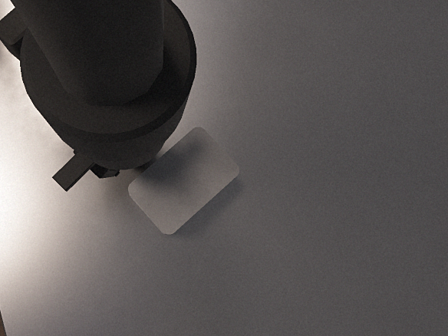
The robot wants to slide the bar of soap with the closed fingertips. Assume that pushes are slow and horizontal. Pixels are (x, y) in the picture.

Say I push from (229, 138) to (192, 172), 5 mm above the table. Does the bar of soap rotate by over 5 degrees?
No
